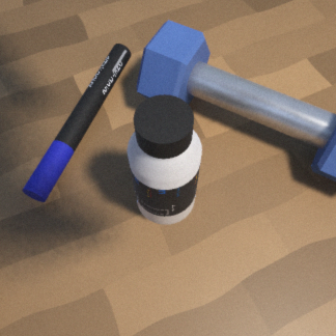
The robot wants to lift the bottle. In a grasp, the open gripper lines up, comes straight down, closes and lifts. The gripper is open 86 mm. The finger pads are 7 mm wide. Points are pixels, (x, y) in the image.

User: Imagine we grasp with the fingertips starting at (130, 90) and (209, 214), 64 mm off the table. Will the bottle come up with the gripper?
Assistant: Yes
